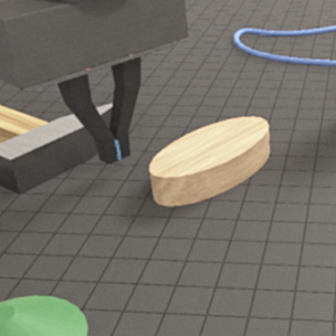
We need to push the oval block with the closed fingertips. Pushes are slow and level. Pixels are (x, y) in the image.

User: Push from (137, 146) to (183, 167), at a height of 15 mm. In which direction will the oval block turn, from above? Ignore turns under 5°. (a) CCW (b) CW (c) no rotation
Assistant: a
